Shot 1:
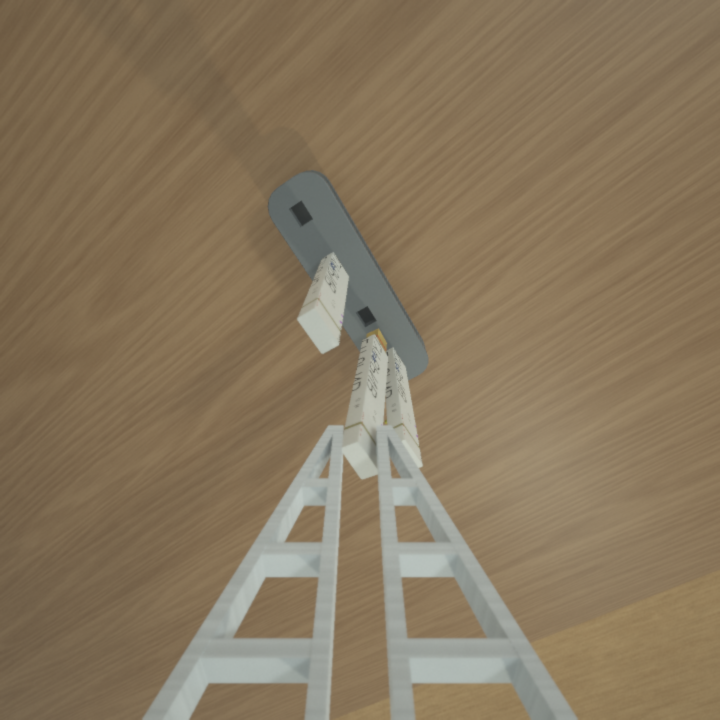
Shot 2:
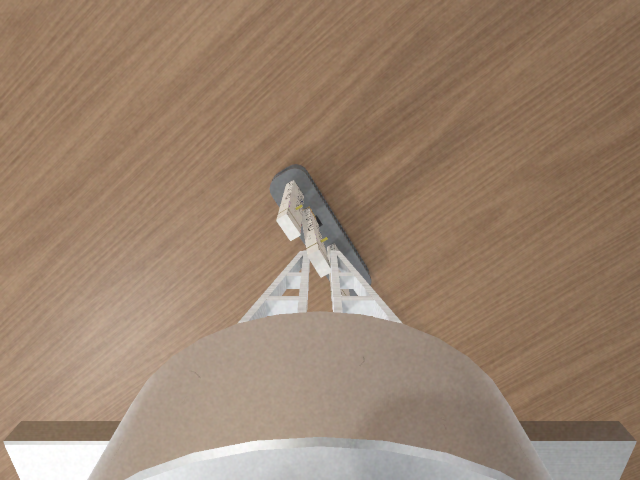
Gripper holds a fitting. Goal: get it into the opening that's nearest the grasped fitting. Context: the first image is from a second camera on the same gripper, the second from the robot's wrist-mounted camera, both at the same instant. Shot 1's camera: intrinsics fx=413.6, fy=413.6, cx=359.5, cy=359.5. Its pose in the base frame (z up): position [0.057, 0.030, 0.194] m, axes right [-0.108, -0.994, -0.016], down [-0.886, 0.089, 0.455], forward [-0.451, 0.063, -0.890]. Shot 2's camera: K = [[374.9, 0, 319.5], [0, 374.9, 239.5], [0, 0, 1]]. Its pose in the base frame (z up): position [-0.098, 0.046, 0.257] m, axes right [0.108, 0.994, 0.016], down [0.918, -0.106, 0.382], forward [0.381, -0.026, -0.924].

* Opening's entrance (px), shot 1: (366, 316)
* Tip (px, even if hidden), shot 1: (376, 337)
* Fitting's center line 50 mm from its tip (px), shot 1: (368, 399)
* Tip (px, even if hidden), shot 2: (308, 213)
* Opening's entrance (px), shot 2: (315, 222)
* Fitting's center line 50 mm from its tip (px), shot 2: (314, 239)
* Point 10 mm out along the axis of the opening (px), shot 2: (315, 227)
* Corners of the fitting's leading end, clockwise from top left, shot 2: (301, 210), (309, 206), (314, 216), (307, 220)
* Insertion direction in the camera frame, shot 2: [-0.02, -0.38, 0.92]
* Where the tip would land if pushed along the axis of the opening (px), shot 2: (308, 210)
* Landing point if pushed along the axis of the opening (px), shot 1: (376, 333)

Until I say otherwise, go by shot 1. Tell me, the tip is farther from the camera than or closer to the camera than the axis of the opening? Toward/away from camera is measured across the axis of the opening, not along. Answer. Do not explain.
Farther

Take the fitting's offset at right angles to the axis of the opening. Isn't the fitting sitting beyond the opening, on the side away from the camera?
Yes

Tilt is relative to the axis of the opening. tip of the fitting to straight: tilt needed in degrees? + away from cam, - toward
+2°

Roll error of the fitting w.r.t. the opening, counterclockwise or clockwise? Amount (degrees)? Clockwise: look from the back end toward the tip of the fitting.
Clockwise, 3°

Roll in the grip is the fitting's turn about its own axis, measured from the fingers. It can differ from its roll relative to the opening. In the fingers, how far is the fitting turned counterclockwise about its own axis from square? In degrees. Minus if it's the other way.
29

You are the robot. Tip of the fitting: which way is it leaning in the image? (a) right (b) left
a

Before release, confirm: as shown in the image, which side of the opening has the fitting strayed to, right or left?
Right

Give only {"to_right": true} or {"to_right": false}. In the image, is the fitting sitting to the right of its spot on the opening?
{"to_right": true}
